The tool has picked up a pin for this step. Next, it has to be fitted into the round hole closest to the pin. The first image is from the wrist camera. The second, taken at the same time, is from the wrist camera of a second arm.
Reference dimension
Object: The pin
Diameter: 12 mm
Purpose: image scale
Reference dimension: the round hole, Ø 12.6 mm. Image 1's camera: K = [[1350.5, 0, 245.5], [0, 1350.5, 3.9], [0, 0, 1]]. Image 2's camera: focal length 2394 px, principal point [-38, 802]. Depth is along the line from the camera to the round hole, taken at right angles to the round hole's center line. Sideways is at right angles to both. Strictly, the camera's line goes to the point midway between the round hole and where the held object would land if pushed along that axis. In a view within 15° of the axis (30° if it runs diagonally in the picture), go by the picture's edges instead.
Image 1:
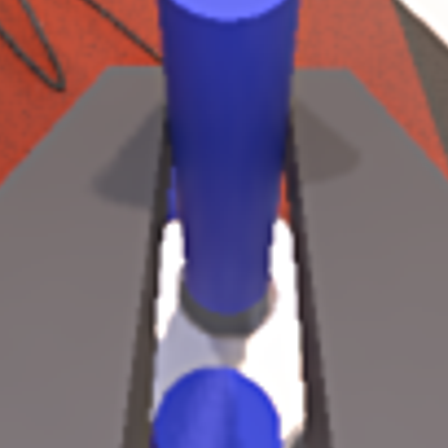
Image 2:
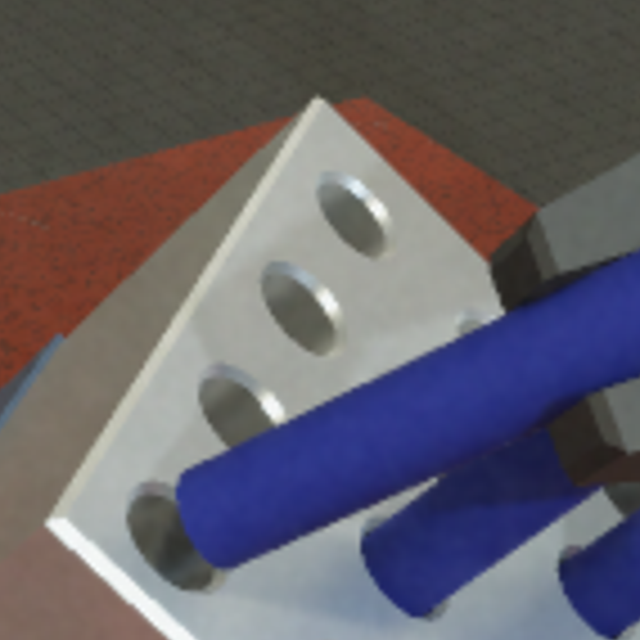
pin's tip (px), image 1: [227, 268]
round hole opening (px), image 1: [227, 289]
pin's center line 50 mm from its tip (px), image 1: [228, 116]
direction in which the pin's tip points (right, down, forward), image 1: [-0.01, 0.47, 0.88]
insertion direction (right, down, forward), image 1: [-0.19, 0.62, 0.76]
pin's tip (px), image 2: [208, 519]
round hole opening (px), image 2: [177, 537]
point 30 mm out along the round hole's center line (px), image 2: [365, 382]
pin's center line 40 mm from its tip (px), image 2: [538, 365]
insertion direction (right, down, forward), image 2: [-0.57, 0.45, 0.68]
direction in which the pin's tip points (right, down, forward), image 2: [-0.76, 0.31, 0.57]
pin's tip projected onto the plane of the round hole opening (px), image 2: [179, 544]
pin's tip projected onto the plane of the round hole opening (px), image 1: [220, 286]

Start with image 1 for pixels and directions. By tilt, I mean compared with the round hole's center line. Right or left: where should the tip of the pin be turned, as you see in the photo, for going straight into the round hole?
left

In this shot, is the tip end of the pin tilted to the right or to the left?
It's tilted to the right.

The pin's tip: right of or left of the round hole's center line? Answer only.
left

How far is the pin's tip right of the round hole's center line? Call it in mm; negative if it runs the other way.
-0.9

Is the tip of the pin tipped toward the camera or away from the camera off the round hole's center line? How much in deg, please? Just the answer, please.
away, 13°

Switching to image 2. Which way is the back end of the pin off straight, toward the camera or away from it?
Away from the camera, by 7°.

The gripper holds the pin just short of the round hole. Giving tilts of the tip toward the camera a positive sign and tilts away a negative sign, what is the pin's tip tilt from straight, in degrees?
+7°
